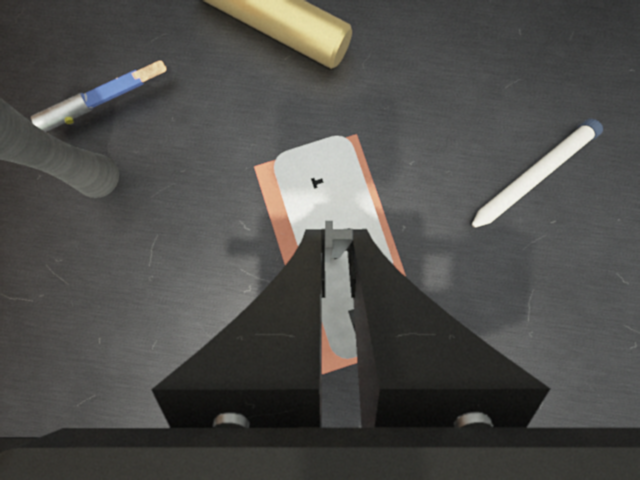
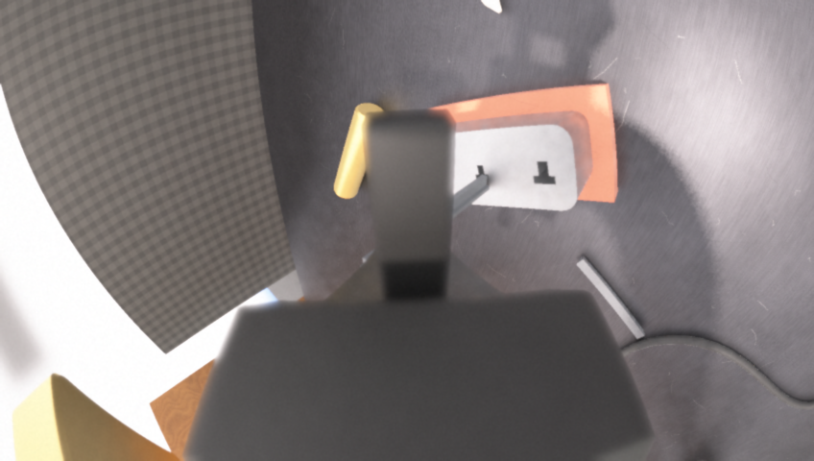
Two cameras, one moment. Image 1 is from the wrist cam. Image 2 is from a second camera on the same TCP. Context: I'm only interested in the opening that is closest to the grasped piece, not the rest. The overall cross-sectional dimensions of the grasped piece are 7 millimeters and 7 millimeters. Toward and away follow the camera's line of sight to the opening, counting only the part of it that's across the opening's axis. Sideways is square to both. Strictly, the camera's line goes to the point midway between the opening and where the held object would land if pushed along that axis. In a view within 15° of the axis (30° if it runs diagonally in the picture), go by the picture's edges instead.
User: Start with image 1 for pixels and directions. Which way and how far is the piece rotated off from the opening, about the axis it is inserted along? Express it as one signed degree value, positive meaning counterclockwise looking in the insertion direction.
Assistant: -17.6°
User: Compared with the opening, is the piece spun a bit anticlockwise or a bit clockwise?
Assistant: clockwise
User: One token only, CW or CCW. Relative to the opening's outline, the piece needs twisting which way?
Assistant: CCW
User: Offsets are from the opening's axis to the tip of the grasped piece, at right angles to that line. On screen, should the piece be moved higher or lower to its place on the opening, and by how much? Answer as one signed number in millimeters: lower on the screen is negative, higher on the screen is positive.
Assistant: +3 mm
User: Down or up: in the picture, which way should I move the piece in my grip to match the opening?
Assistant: up
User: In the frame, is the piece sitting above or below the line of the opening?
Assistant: Below
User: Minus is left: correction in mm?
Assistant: 3 mm
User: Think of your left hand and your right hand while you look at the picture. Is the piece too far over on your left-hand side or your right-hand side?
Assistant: It's too far over on the left-hand side.
